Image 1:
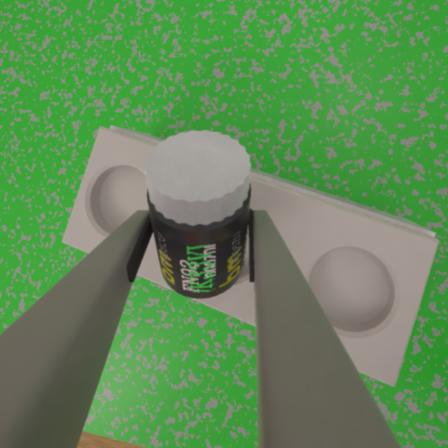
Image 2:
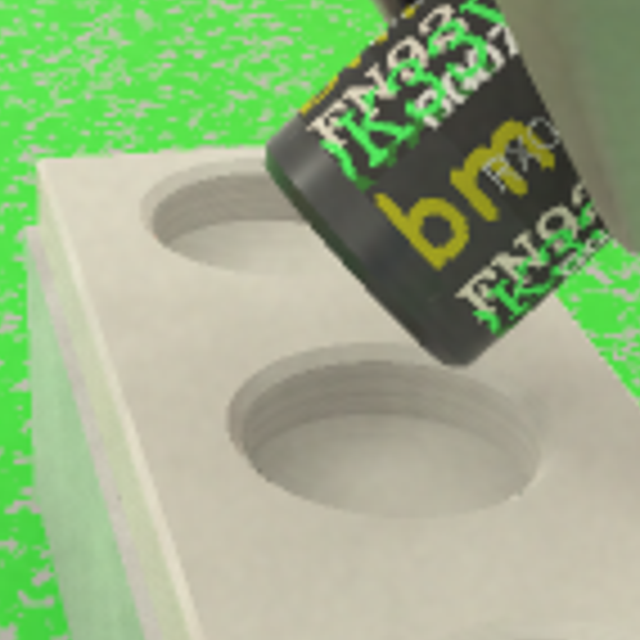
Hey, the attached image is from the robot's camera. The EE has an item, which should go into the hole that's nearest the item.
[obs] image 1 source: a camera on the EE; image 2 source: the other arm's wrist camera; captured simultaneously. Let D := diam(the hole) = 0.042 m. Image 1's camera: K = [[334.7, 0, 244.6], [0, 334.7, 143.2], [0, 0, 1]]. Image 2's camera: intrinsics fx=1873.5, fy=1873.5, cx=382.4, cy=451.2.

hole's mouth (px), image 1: (226, 241)
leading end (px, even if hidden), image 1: (203, 259)
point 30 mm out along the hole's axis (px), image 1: (209, 254)
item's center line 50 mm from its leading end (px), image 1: (199, 187)
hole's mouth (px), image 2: (393, 423)
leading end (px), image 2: (356, 264)
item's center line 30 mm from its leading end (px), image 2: (526, 109)
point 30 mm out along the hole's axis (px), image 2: (409, 226)
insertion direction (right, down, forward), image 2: [-0.07, 0.84, 0.53]
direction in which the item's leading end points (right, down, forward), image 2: [-0.74, 0.66, 0.12]
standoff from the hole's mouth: 23 mm
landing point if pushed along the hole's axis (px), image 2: (347, 414)
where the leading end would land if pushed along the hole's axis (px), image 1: (216, 249)
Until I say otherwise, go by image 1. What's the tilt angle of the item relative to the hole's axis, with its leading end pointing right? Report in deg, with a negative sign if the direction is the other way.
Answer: -10.9
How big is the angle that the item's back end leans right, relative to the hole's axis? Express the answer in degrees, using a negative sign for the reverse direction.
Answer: 10.9
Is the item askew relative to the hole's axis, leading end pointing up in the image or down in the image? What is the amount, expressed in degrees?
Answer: down, 45.6°
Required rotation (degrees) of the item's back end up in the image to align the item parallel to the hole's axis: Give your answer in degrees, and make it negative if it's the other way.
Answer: -45.6
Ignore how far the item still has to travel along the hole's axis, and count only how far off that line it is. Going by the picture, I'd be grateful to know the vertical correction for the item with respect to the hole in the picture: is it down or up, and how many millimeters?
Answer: Up, 4 mm
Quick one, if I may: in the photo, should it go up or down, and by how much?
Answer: Up, 4 mm
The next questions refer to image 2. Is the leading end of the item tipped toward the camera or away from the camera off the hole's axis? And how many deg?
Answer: toward, 22.0°
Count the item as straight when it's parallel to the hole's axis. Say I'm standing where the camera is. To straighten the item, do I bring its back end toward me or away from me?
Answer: Toward
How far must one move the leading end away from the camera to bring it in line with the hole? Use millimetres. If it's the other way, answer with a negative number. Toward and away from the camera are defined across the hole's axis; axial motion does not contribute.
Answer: -2
